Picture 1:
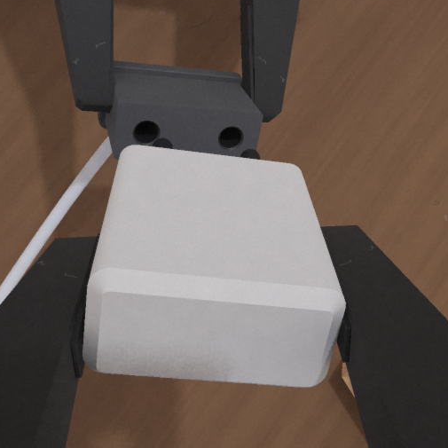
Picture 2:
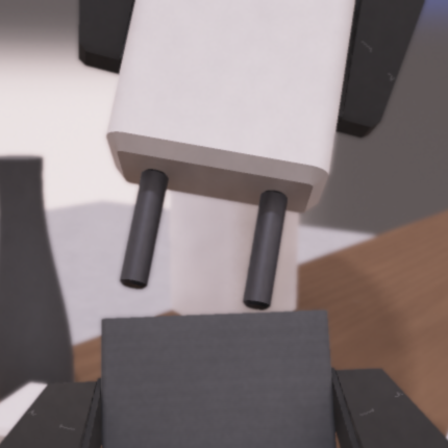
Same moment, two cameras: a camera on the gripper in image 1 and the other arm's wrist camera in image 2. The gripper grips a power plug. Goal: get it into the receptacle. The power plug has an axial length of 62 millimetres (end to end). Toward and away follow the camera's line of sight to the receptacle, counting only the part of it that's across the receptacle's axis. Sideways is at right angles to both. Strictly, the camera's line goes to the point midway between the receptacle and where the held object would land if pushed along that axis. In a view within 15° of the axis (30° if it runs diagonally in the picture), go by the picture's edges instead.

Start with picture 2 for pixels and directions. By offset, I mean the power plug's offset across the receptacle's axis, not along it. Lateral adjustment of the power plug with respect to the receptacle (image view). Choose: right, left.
Right
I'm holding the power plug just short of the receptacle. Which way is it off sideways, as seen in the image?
Left.
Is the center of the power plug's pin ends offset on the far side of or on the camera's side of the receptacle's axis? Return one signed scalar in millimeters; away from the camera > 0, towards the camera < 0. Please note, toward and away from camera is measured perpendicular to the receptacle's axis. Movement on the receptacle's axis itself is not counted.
1.6
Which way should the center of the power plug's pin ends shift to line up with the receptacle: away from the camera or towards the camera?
towards
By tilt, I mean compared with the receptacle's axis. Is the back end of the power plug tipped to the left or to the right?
right
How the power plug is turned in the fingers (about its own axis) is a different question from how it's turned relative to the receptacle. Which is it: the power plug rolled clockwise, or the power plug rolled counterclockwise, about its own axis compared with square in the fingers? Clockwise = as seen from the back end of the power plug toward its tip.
clockwise
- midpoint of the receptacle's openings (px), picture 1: [189, 135]
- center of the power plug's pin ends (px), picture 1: [206, 151]
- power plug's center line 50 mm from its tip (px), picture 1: [212, 286]
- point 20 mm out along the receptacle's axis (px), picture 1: [209, 177]
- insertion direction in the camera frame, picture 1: [-0.28, -0.46, 0.84]
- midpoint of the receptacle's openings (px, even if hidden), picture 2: [215, 323]
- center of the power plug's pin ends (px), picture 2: [194, 296]
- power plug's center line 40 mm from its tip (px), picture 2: [237, 62]
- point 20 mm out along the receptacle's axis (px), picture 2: [211, 197]
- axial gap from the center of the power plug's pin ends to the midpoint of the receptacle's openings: 4.6 mm
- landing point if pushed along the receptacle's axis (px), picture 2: [195, 326]
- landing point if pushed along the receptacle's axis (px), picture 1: [202, 143]
